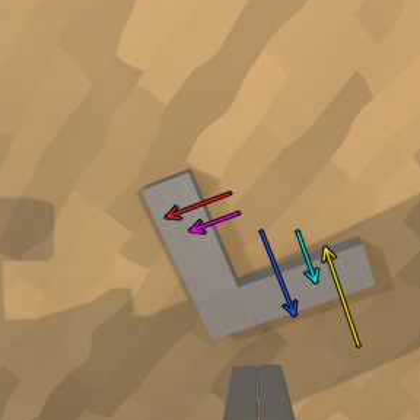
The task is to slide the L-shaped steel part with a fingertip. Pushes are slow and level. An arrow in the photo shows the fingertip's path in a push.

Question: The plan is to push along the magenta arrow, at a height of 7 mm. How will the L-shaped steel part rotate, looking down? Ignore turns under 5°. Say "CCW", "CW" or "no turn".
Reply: CCW
